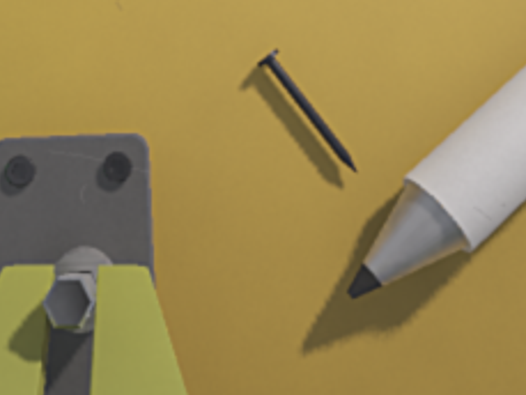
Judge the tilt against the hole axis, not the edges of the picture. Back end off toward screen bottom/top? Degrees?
Toward screen top, 6°
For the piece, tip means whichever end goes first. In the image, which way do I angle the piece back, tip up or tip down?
Tip up
